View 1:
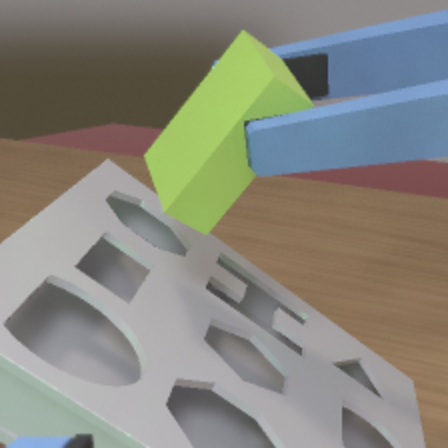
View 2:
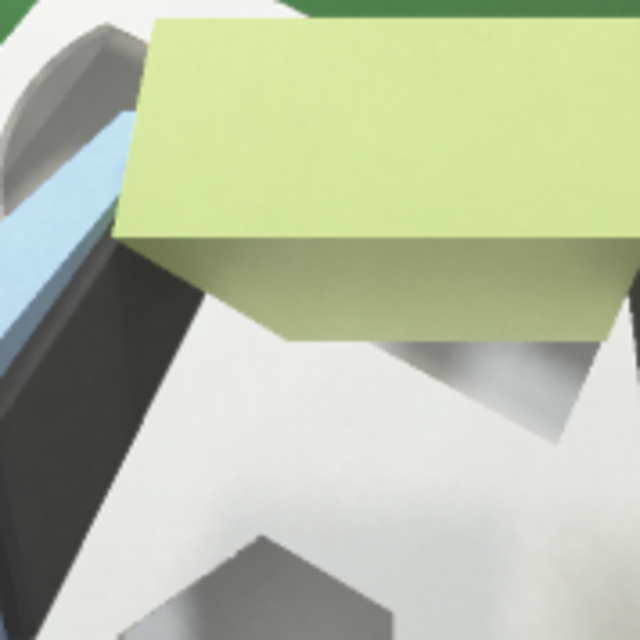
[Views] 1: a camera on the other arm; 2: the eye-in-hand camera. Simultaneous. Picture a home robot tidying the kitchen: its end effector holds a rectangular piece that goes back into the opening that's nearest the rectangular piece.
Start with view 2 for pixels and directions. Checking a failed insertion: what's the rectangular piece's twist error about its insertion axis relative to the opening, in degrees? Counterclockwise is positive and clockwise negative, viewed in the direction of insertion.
26°

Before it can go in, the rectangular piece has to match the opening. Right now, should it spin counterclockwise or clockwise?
clockwise

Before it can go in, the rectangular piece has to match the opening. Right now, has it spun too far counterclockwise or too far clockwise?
counterclockwise

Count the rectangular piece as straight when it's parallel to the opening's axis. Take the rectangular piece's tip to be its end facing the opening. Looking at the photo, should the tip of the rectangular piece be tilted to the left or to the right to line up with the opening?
To the left.

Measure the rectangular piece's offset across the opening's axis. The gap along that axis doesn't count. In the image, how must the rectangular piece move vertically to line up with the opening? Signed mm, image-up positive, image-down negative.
+1 mm

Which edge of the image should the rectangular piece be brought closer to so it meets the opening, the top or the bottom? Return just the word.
top
